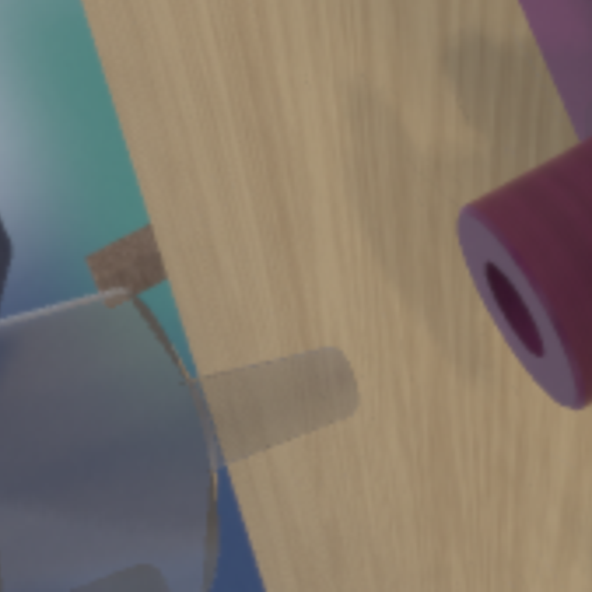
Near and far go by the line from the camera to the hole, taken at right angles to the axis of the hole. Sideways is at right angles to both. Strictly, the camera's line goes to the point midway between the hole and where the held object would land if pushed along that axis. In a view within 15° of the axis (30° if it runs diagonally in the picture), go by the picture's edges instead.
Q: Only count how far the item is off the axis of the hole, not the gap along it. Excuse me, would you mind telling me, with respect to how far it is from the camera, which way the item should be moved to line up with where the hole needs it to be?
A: Nearer the camera

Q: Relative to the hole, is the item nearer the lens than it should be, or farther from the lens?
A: Farther

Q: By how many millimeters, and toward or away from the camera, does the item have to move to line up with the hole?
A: 8.3 mm toward the camera.

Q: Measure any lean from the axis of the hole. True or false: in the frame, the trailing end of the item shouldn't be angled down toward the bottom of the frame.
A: False

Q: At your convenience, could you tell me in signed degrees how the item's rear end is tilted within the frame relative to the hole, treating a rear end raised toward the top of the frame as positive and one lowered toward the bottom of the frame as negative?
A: +10°

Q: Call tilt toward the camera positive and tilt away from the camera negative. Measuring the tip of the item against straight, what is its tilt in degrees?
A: -18°

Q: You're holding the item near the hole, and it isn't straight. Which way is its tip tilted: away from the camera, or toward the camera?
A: away

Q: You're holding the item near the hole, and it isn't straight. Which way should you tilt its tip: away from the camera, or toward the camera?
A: toward

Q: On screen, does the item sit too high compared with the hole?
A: Yes

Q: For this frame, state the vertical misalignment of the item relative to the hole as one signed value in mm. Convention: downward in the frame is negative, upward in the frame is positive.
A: +1.3 mm
